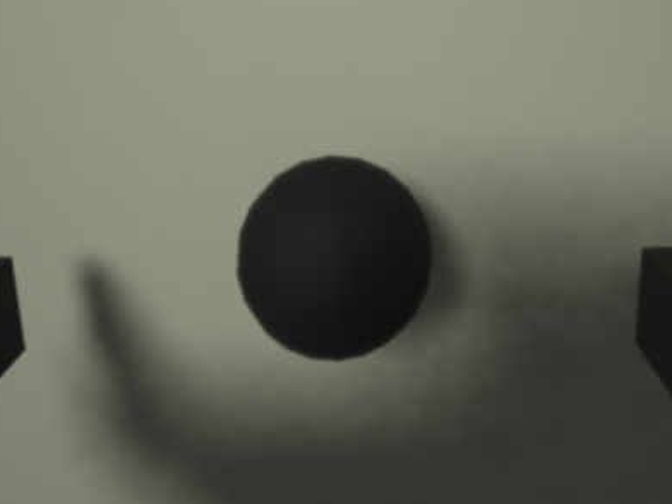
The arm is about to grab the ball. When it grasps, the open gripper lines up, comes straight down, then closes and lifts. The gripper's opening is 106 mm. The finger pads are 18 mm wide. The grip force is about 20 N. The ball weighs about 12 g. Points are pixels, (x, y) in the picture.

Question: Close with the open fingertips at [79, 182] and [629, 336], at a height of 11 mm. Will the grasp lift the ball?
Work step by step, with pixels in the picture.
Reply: Way in: clear.
The fingers overlap it by 23 mm from their tips.
Width at the pads: 32 mm
Once gripped, the pads press on it head-on.
Weight: about 12 g
Center of mass: [335, 253], 3 mm horizontally from the middle of where it's gripped
The pads can hold that.
Answer: Yes
